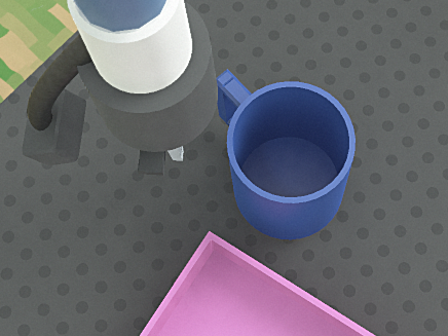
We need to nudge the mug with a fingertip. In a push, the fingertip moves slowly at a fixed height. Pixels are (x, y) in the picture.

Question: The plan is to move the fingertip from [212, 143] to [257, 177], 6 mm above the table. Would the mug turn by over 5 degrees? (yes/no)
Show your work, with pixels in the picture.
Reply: In the picture, it goes mostly right.
The center of mass is at [283, 161]. Projected to the push's height, it's at [282, 177].
The push's line passes below the center of mass.
Pushing right, below the center of mass, turns it counterclockwise.
Answer: yes
